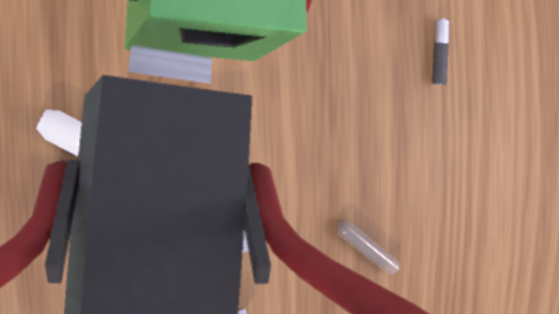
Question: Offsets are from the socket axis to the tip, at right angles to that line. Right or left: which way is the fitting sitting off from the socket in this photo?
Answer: left
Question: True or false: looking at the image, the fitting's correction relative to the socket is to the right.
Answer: True
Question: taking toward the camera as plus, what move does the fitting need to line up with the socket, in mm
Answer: -3.2 mm
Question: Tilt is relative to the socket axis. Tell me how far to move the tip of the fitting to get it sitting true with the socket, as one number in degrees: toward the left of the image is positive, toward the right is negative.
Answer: 3°
